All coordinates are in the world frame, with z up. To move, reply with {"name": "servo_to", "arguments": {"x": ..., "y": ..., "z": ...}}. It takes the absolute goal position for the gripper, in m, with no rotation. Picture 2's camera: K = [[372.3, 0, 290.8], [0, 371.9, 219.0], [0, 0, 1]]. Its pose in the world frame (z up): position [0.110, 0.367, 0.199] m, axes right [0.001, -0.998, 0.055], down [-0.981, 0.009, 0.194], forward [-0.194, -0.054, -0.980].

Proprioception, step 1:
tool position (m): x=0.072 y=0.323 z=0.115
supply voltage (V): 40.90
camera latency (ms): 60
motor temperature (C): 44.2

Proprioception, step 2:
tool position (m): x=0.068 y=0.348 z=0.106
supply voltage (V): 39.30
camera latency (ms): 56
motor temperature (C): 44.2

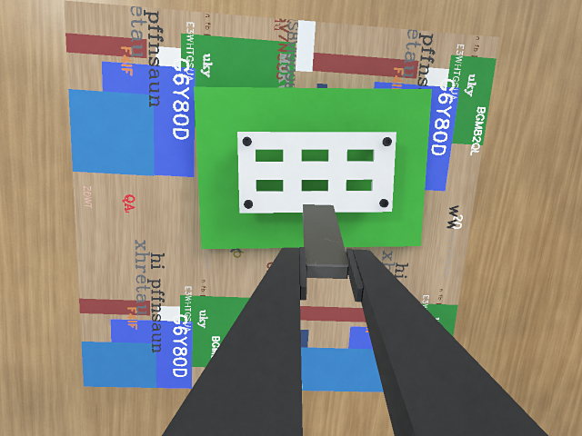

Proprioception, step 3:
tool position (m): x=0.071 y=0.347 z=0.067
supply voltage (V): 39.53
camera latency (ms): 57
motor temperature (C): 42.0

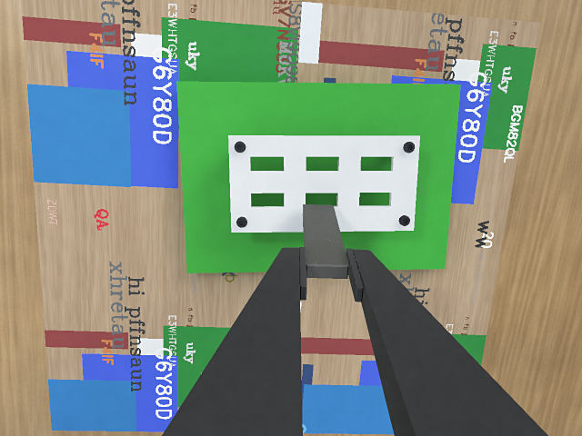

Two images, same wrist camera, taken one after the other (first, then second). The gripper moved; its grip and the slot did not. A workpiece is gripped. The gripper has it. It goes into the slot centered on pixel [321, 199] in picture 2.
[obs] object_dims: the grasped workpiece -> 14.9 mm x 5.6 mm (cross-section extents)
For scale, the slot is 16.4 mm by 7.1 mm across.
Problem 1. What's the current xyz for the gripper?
x=0.071 y=0.347 z=0.067
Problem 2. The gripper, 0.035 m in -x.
{"name": "servo_to", "arguments": {"x": 0.036, "y": 0.347, "z": 0.067}}
